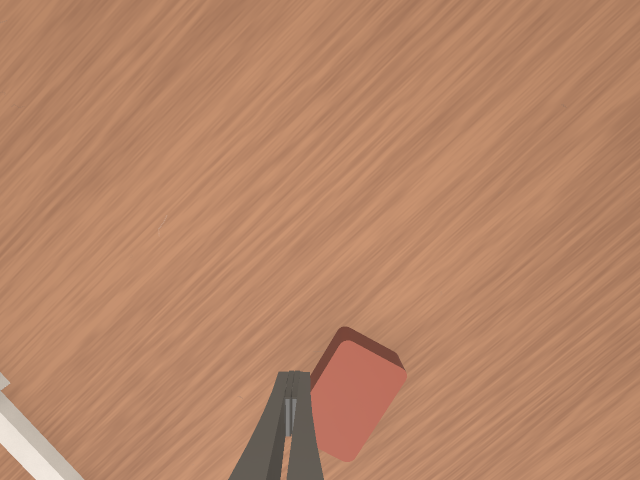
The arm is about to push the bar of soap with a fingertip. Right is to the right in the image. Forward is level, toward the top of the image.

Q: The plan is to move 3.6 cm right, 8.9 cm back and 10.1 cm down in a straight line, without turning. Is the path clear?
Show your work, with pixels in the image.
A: Path of the gripper's tip: (294, 387) to (350, 418)
Height above the table: 9.0 cm to -1.1 cm
After 9.4 cm, a finger hits the bar of soap at (339, 422).
Answer: No.
